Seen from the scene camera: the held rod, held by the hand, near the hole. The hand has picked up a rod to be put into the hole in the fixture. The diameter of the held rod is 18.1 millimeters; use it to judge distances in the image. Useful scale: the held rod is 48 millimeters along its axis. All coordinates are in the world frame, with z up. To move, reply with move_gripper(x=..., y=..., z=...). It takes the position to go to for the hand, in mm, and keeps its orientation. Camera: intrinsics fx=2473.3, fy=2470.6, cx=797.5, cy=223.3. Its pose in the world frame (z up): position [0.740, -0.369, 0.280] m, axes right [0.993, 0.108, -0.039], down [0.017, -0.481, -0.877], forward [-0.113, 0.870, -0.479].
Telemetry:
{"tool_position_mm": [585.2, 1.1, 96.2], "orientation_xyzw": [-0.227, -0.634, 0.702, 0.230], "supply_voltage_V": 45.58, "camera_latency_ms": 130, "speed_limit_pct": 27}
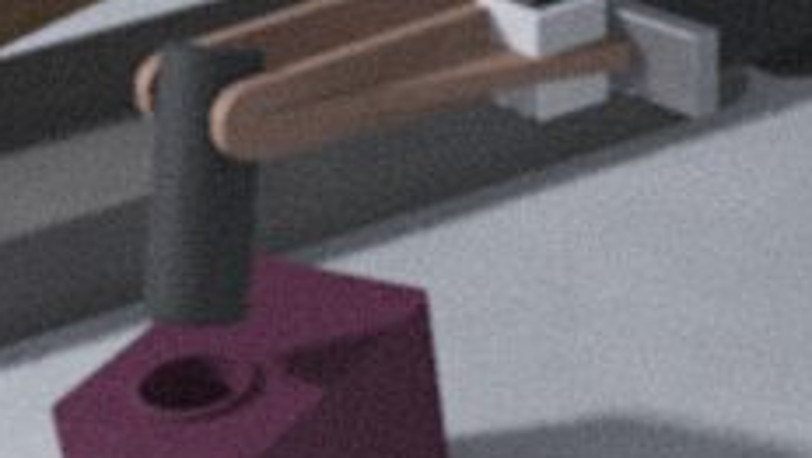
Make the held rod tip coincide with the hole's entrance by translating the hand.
move_gripper(x=583.3, y=-1.0, z=84.8)
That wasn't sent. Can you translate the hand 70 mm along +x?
move_gripper(x=655.2, y=1.1, z=96.2)
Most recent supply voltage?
45.58 V
